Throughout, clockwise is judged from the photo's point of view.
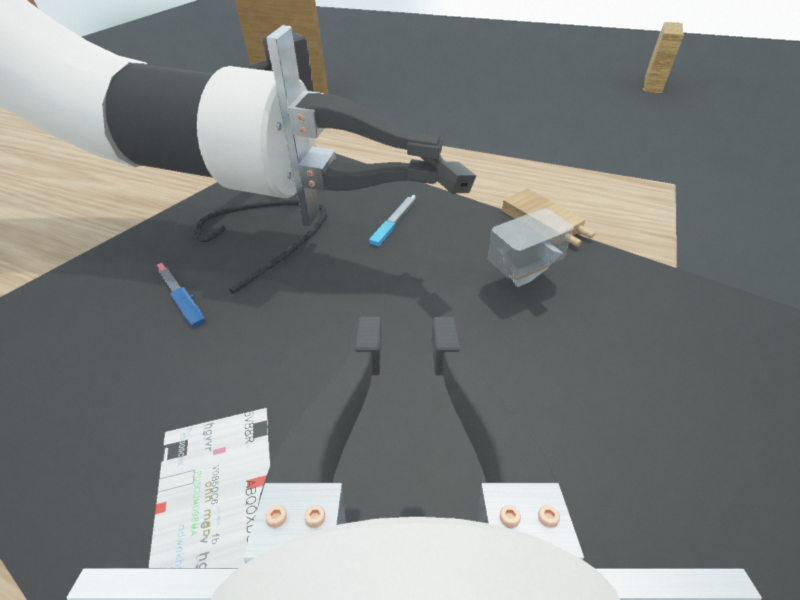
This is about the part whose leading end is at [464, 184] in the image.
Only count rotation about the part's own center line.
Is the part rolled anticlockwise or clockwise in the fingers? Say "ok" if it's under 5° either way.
clockwise
